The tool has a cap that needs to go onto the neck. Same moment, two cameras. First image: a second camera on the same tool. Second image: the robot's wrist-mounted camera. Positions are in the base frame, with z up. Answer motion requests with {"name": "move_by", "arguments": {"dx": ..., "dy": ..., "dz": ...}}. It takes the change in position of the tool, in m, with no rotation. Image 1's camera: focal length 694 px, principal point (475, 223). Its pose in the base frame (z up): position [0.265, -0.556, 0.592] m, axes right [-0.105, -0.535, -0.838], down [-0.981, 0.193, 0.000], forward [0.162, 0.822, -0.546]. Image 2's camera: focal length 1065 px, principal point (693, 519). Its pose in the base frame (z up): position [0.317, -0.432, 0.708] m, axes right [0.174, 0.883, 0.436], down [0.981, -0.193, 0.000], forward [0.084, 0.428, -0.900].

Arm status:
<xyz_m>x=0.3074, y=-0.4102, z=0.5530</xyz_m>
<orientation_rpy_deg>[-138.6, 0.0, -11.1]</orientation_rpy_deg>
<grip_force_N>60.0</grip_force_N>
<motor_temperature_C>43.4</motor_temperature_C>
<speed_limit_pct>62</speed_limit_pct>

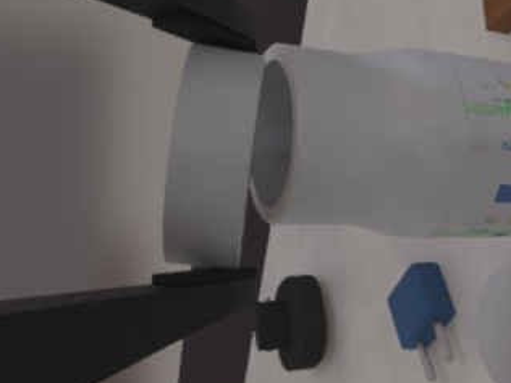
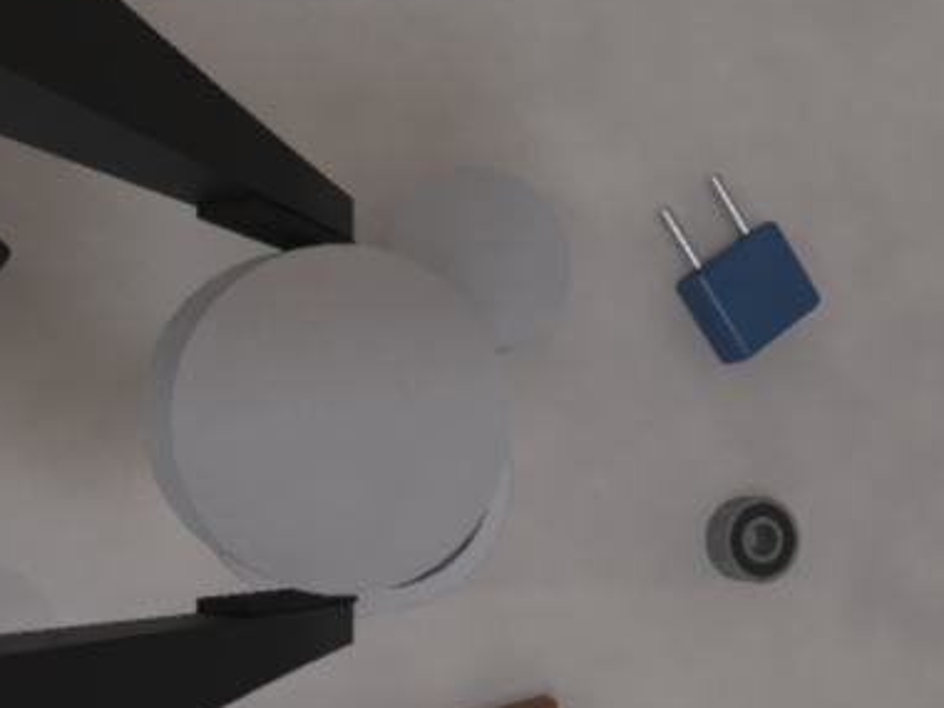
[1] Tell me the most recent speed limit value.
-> 62%

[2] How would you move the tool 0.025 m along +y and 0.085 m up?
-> {"name": "move_by", "arguments": {"dx": 0.0000, "dy": 0.0250, "dz": 0.0850}}
